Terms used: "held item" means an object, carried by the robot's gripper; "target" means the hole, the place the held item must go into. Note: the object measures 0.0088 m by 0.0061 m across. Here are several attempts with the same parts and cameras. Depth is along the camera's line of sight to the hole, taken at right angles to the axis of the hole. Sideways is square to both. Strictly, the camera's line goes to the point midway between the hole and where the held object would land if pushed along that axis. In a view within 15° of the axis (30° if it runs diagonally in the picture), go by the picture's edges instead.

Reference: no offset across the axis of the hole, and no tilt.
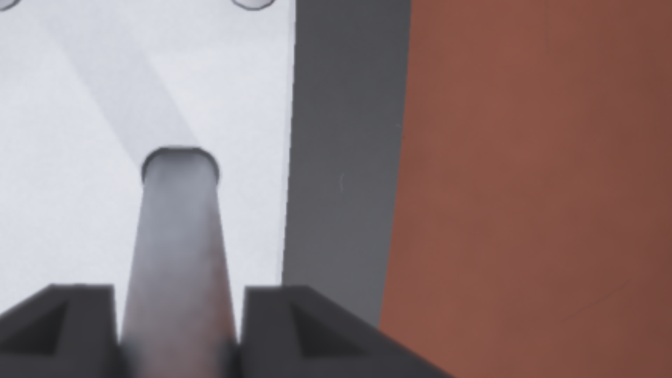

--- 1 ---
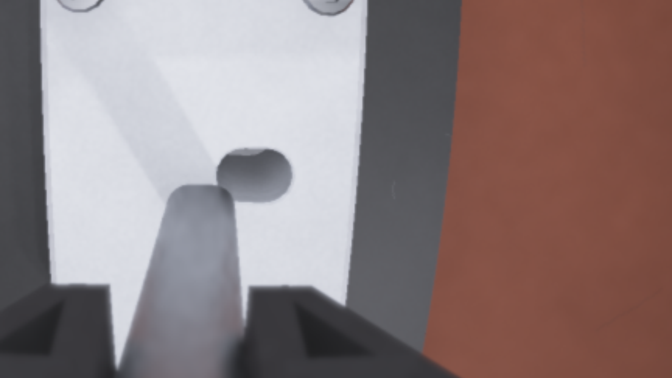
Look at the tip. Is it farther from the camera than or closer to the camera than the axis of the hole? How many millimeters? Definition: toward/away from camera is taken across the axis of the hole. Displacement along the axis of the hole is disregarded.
2.4 mm farther

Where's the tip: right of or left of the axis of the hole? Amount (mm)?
7.4 mm left
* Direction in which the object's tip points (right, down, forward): [0.06, -0.18, 0.98]
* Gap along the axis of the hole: 2.2 mm

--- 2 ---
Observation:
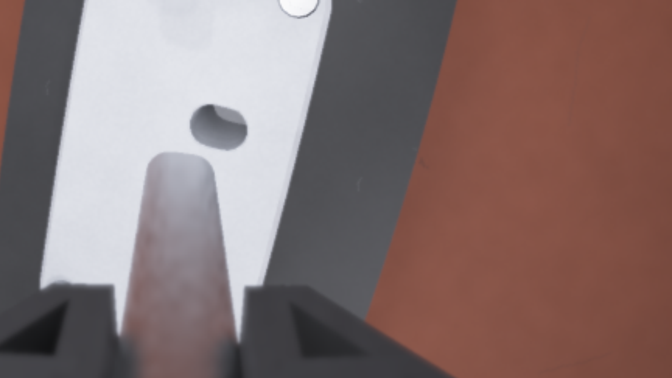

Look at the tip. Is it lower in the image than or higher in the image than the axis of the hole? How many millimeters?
0.3 mm lower

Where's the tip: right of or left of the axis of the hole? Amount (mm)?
0.2 mm right
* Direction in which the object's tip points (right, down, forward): [0.01, -0.28, 0.96]

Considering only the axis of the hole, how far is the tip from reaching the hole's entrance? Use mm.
Hard to tell from nearly end-on: roughly 21 to 33 mm. A side view would help.

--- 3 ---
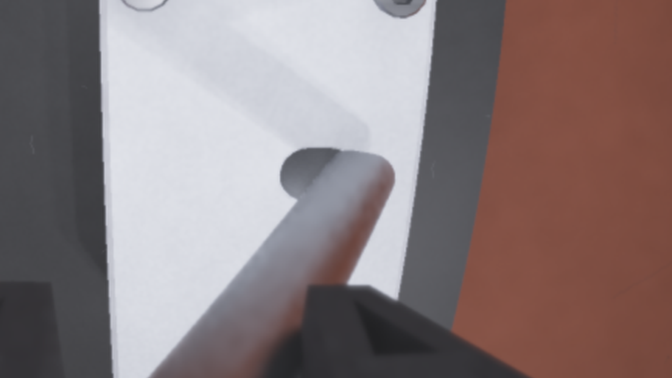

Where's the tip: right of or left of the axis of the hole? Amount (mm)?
4.7 mm right
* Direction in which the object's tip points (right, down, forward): [0.44, -0.29, 0.85]
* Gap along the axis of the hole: 4.2 mm

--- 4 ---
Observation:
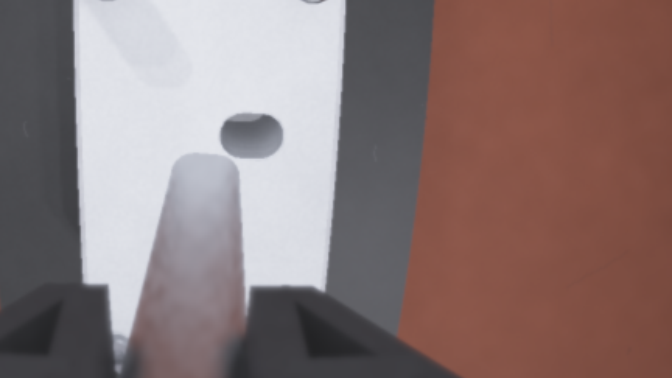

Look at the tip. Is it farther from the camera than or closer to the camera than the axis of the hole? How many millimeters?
1.7 mm closer

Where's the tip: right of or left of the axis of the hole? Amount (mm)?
7.3 mm left
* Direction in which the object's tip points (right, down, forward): [0.07, -0.28, 0.96]
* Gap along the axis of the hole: 20.9 mm

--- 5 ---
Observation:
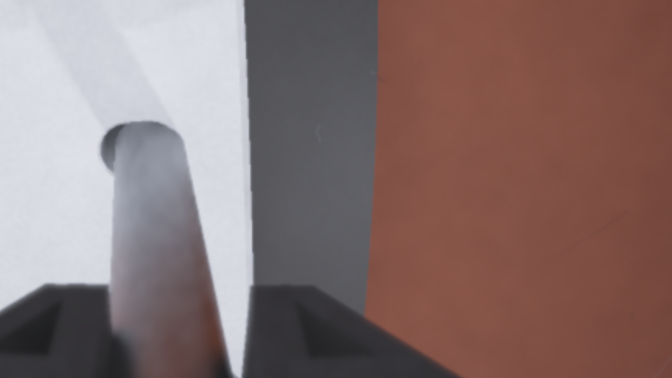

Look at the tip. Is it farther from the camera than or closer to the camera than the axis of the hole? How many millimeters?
0.9 mm closer

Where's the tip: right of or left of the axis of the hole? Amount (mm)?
1.3 mm right
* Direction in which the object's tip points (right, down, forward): [-0.06, -0.37, 0.93]
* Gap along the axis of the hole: 0.4 mm

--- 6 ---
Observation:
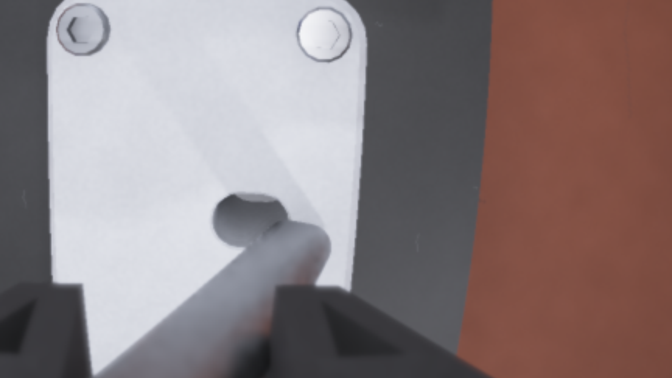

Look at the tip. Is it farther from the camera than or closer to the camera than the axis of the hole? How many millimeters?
1.9 mm farther

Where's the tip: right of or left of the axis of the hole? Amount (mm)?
6.4 mm right
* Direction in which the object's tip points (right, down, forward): [0.32, -0.07, 0.94]
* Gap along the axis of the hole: 2.1 mm

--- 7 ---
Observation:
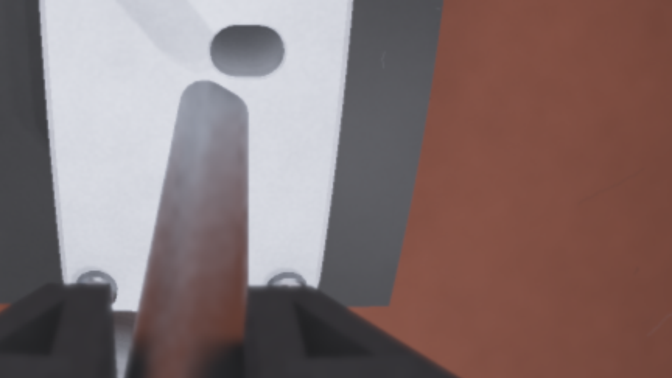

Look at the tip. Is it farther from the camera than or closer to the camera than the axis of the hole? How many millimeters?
3.0 mm farther

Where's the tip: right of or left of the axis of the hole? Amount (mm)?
5.4 mm left
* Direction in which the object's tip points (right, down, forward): [0.09, -0.49, 0.87]
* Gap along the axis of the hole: 9.8 mm
